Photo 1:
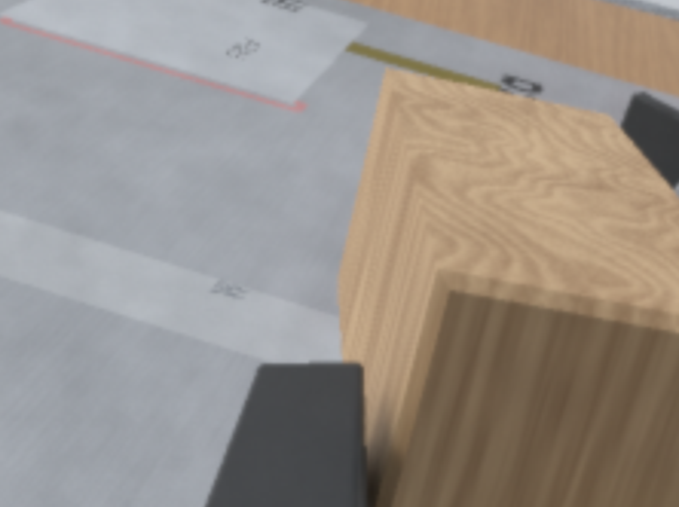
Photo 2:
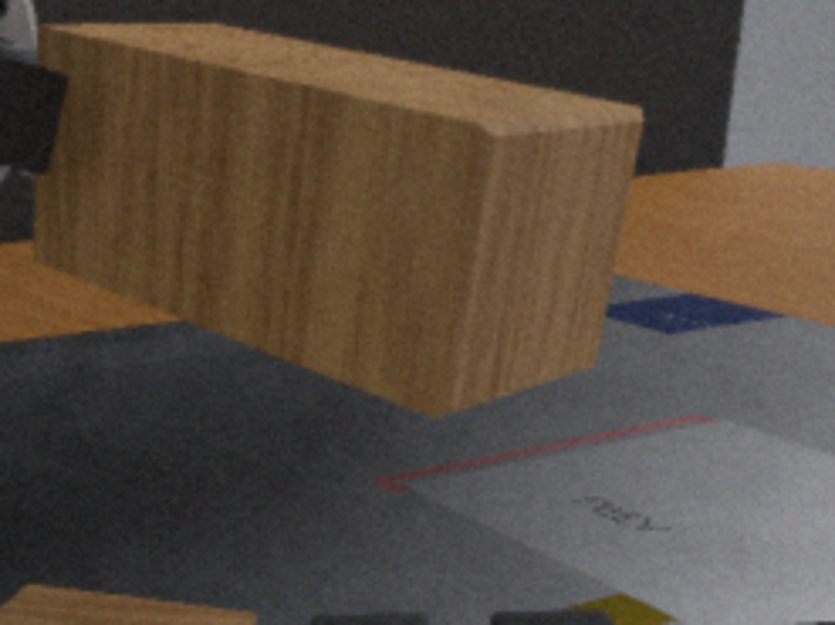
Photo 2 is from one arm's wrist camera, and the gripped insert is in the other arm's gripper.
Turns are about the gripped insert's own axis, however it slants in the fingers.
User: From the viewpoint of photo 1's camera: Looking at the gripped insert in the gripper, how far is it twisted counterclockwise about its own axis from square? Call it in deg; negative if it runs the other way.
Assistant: -14.0
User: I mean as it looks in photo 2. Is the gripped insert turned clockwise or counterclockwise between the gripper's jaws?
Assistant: counterclockwise
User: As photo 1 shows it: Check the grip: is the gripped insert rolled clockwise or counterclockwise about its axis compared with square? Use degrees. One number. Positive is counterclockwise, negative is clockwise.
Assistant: -14.0
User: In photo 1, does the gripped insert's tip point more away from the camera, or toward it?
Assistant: away
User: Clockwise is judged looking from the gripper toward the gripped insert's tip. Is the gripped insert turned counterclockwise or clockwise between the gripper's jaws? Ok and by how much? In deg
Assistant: clockwise, 14.0 degrees
